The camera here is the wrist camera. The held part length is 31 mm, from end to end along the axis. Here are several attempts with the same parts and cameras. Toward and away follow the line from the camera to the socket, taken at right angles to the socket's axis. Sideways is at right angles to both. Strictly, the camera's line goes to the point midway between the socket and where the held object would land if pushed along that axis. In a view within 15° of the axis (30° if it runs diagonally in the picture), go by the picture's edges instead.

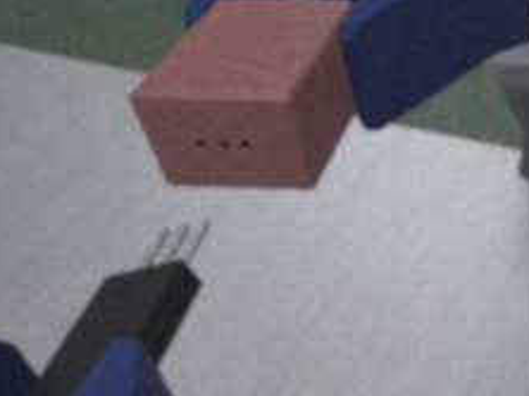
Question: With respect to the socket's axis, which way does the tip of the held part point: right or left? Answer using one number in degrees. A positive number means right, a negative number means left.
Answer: -3
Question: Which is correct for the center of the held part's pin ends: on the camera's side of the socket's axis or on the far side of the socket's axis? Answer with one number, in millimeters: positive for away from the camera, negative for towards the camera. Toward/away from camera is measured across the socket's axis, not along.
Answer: 1.8
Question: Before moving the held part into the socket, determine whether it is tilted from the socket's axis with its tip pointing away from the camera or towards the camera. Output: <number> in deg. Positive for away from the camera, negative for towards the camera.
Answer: 2
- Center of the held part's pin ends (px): [186, 227]
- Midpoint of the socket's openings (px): [224, 145]
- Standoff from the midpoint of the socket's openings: 11.0 mm

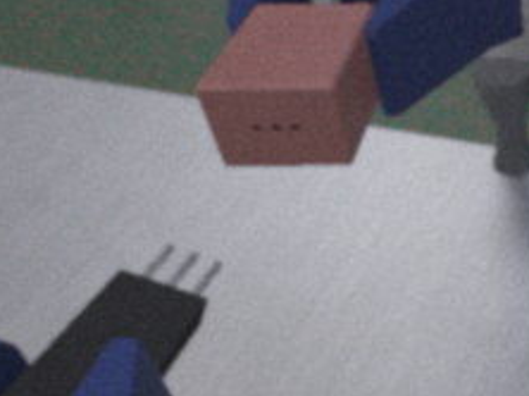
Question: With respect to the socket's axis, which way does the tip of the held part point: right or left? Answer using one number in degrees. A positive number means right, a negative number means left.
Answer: 6
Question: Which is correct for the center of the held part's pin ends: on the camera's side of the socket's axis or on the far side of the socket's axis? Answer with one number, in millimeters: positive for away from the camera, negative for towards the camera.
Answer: -1.3
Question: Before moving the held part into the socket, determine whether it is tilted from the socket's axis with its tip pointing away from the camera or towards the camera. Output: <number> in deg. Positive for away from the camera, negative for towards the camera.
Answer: 10
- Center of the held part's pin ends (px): [194, 256]
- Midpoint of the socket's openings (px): [276, 129]
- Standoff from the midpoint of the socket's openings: 25.8 mm

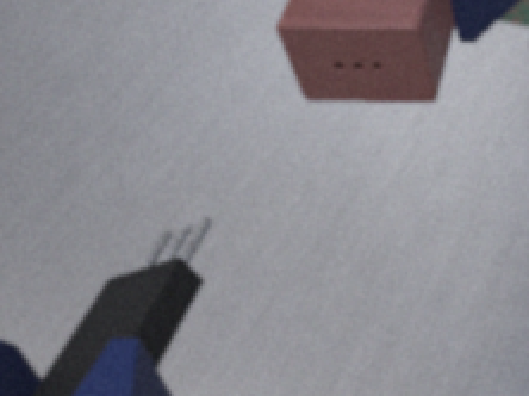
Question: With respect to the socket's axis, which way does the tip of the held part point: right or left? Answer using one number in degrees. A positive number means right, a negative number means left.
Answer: 3
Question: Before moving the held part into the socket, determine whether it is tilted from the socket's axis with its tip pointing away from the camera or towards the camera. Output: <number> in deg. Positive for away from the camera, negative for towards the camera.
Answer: 9
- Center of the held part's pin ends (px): [187, 227]
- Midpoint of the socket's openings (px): [358, 66]
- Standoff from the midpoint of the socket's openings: 28.4 mm
